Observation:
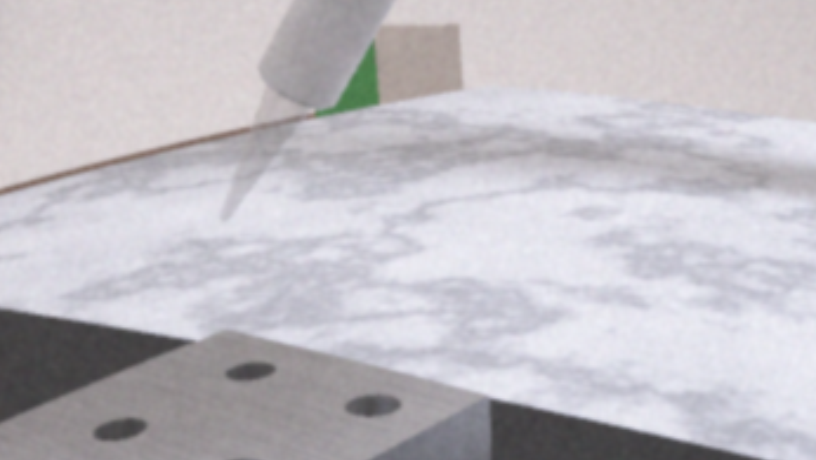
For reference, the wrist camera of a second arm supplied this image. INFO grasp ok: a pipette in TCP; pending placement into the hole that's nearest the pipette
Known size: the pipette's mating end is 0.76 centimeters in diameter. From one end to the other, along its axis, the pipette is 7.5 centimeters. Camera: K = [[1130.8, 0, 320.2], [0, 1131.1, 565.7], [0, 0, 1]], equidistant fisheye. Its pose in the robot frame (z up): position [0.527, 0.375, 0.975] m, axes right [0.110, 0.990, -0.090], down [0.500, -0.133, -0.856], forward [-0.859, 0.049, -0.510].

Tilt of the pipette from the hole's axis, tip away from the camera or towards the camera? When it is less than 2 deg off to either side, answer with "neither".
away
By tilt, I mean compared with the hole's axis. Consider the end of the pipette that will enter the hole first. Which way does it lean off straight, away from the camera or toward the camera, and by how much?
Away from the camera, 17.0°
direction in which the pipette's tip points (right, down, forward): [-0.46, 0.64, 0.61]
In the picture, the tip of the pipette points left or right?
left
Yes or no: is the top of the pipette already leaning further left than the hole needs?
no
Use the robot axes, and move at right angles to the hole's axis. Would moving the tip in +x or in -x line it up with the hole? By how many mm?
+x, 1 mm
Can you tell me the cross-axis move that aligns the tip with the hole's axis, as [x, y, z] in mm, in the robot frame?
[0.5, 1.3, 0.0]
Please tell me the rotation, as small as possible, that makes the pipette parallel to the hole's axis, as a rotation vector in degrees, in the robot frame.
[31, -15, 0]
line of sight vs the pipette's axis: 64.8 deg
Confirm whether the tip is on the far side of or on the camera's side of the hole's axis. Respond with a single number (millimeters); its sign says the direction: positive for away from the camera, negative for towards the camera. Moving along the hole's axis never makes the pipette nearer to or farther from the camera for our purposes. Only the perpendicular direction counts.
1
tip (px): [223, 218]
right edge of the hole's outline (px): [276, 368]
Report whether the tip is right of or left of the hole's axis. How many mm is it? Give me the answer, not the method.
left, 1 mm
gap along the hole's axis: 25 mm
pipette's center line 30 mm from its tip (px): [314, 52]
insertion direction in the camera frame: [0.09, 0.86, 0.51]
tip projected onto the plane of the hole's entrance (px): [242, 371]
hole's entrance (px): [250, 371]
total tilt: 34.9 deg
